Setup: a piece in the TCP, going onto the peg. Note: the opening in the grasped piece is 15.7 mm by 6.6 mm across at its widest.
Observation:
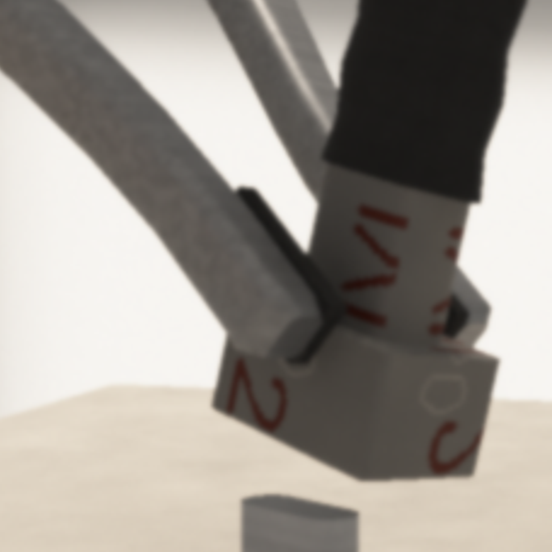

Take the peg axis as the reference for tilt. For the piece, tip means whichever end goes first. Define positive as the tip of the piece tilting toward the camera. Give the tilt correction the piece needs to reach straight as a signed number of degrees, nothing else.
3.9
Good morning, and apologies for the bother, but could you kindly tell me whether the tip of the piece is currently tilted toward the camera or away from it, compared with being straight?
Away
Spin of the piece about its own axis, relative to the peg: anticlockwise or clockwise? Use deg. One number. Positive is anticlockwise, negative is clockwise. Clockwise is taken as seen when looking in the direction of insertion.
-2.3
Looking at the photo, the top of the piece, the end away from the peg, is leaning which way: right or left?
right
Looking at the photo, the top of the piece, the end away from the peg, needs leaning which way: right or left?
left
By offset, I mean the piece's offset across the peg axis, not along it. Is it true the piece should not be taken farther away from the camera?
Yes
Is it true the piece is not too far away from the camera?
No
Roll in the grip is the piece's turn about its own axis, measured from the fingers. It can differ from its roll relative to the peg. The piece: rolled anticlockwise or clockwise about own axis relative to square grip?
Clockwise
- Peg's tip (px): (299, 506)
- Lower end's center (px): (341, 442)
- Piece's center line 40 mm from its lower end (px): (426, 55)
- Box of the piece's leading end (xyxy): [205, 407, 478, 483]
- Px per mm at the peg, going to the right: 10.5
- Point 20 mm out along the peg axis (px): (299, 306)
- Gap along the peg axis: 5.8 mm
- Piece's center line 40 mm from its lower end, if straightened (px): (344, 44)
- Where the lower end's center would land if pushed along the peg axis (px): (341, 498)
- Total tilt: 11.9°
